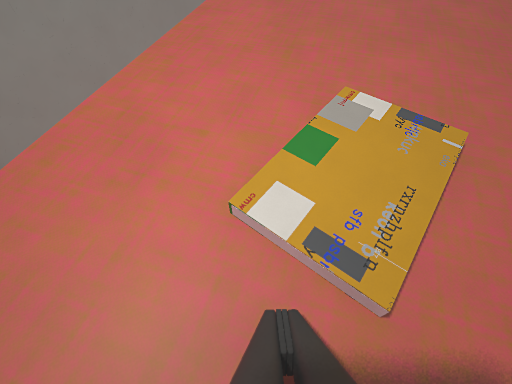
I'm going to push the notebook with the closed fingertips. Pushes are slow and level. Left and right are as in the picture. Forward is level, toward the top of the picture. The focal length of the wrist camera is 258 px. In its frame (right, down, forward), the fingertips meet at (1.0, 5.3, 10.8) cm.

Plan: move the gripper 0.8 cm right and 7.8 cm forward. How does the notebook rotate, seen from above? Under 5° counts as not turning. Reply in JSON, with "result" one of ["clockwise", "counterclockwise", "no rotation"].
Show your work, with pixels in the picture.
The push goes from (280, 319) to (286, 175).
In the picture, it goes mostly up.
The center of mass is at (357, 170).
The push's line passes left of the center of mass.
Pushing up, left of the center of mass, turns it clockwise.
Answer: {"result": "clockwise"}

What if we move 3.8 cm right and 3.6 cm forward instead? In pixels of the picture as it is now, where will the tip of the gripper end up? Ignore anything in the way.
(353, 240)

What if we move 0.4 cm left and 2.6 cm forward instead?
(268, 260)

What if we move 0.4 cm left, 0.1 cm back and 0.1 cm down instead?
(270, 321)

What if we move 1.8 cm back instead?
(283, 372)
